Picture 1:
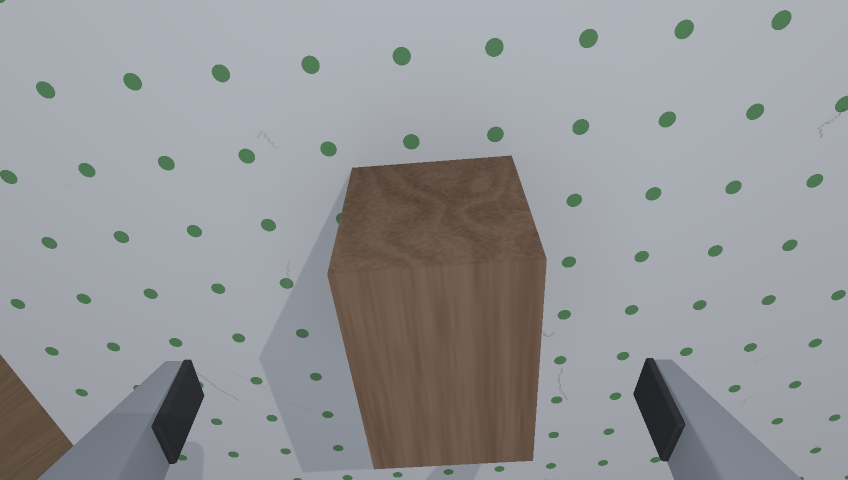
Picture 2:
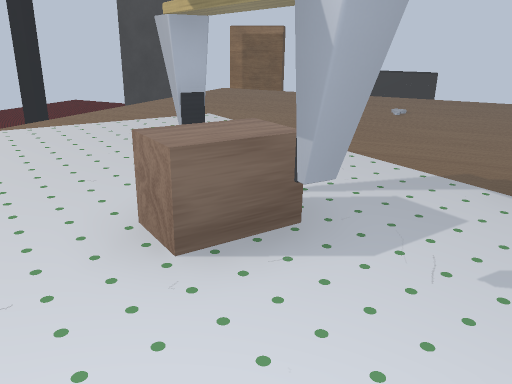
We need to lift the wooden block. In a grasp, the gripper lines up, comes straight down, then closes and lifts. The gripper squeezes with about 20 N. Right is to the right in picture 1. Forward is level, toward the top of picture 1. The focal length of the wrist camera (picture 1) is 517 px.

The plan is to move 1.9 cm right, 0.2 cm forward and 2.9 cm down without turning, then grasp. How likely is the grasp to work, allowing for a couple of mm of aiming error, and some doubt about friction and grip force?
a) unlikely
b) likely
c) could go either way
b

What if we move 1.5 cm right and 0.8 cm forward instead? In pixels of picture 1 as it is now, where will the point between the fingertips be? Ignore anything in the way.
[483, 353]

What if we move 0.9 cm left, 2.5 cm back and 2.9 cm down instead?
[390, 358]
